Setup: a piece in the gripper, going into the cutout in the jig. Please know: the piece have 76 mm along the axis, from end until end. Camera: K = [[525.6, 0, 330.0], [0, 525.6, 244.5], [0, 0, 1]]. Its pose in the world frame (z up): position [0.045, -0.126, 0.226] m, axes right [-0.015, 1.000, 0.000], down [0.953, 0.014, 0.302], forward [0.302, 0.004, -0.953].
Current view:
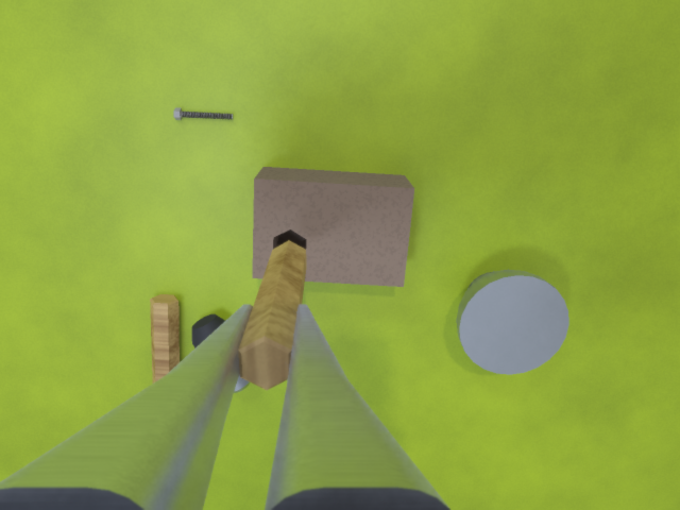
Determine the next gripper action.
Roll the piece 3.5° clockwise, as seen from its back end. Shift the piece 1.0 mm left and 7.0 mm away from the camera. Then push it straight in.
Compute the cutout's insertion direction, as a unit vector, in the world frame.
[0.00, 0.00, -1.00]
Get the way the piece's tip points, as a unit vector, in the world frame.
[0.00, 0.00, -1.00]
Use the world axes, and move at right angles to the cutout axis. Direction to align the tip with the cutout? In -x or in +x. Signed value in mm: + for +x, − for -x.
6.6
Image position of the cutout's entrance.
(289, 247)
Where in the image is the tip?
(289, 258)
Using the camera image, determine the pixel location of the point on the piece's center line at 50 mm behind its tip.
(276, 317)
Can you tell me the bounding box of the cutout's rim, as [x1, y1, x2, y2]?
[272, 230, 306, 264]
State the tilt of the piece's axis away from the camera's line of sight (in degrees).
19.5°
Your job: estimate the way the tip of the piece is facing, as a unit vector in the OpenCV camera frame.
[0.00, -0.30, 0.95]
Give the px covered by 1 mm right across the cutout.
2.3
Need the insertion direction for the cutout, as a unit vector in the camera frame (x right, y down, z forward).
[0.00, -0.30, 0.95]
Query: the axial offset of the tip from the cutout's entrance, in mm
33.0 mm
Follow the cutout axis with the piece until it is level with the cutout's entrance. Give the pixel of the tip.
(295, 233)
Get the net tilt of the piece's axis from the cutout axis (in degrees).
0.0°
